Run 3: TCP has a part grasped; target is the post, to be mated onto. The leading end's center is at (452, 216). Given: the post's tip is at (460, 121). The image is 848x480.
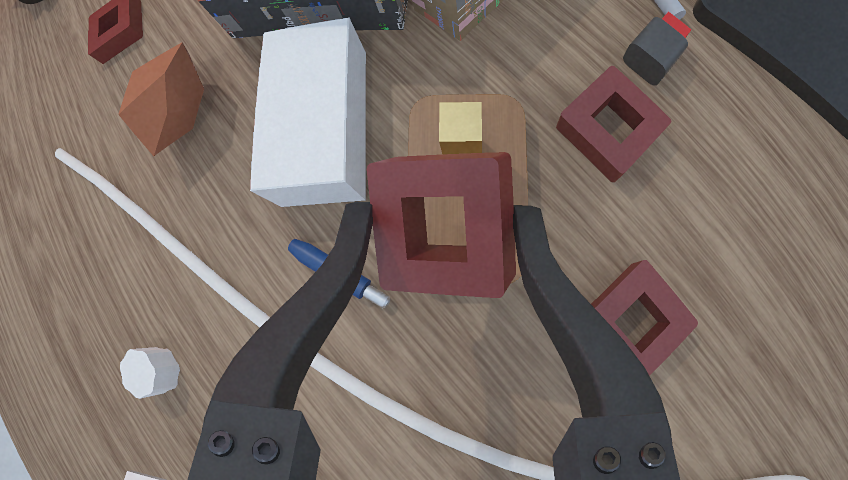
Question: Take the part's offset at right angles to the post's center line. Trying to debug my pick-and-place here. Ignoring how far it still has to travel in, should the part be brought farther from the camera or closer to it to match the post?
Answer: Farther

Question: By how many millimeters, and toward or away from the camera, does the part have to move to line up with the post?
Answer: 32 mm away from the camera.

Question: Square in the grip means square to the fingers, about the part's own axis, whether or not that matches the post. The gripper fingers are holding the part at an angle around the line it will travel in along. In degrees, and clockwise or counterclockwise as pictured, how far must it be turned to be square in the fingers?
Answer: 5.9 degrees, clockwise

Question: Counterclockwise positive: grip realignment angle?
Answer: -5.9°

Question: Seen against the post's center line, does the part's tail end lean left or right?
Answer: Left

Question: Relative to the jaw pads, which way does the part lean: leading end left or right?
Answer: Right

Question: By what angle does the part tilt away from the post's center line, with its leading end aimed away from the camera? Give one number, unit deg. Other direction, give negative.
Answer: 21.3

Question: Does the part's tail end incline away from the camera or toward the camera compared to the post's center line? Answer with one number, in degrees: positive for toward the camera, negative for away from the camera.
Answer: 21.3

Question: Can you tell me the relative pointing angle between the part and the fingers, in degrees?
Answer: 31.6

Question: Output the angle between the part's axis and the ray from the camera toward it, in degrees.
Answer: 23.5

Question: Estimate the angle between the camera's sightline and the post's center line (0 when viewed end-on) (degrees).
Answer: 22.6

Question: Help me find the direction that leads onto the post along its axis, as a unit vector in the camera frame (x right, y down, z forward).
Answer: [0.12, 0.15, 0.98]

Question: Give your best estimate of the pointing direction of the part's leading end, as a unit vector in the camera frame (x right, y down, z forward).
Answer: [0.38, -0.26, 0.89]

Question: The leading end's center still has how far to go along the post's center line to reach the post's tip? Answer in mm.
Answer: 11 mm

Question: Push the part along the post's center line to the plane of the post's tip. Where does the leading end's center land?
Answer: (455, 223)
